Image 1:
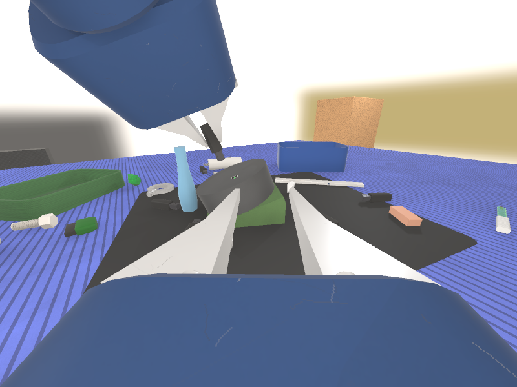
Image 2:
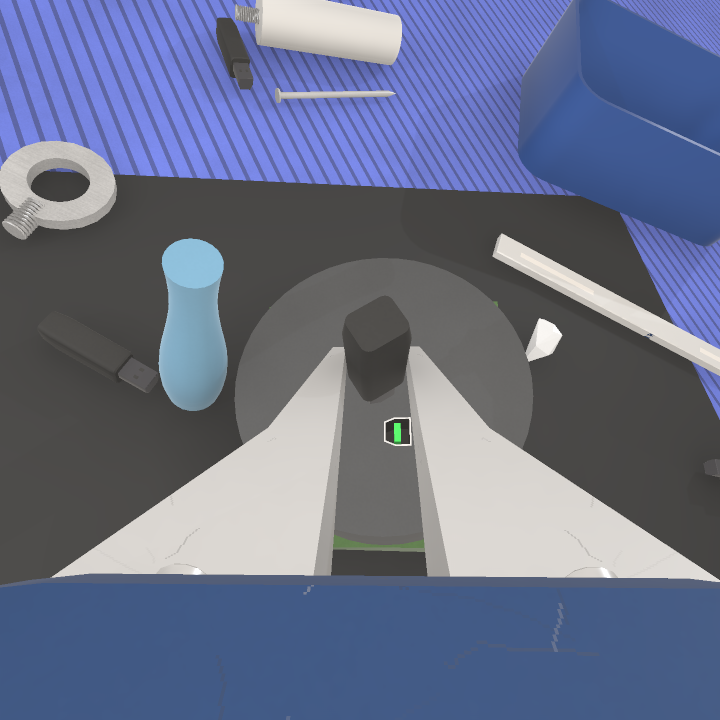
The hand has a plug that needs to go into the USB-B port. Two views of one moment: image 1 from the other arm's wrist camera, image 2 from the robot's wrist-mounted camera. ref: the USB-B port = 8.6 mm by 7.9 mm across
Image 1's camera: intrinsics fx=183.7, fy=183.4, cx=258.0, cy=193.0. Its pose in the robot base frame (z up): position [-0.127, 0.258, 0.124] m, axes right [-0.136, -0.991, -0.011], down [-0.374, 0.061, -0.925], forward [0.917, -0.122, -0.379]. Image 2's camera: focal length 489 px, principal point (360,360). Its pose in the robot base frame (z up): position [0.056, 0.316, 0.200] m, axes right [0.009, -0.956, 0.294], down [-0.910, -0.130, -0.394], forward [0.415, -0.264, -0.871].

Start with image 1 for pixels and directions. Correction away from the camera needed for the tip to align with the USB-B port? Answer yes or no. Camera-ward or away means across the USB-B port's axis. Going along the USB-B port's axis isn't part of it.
no
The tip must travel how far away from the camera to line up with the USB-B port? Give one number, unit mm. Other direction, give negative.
-6
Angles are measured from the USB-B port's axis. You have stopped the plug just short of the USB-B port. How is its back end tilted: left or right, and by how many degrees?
Right, 1.7°
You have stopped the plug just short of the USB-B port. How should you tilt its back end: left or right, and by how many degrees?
Left, 1.7°
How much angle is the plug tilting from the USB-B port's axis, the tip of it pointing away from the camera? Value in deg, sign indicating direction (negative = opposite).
4.0
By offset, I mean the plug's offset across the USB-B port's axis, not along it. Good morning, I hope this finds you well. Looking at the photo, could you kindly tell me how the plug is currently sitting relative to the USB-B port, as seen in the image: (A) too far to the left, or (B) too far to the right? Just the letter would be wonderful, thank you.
A
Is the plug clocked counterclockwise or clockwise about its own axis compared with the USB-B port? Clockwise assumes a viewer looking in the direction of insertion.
counterclockwise
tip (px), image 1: (221,160)
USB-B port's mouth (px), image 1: (234,177)
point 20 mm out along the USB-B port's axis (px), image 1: (227,163)
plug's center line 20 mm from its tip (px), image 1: (214,144)
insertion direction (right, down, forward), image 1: [0.36, 0.84, 0.40]
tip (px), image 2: (375,389)
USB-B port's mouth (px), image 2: (397,431)
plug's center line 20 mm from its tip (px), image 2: (376,365)
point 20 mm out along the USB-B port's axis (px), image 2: (398,412)
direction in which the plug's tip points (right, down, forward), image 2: [0.03, 0.35, 0.94]
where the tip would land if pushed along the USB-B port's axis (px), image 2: (378,417)
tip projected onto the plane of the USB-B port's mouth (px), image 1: (229,177)
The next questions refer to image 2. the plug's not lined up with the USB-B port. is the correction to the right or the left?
to the right
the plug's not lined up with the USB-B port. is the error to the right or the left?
to the left
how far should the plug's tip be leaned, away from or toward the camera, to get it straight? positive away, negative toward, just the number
-3.8°
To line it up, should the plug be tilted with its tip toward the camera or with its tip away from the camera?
Tilt it 3.8° with its tip toward the camera.
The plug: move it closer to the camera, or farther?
Closer
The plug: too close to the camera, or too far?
Too far
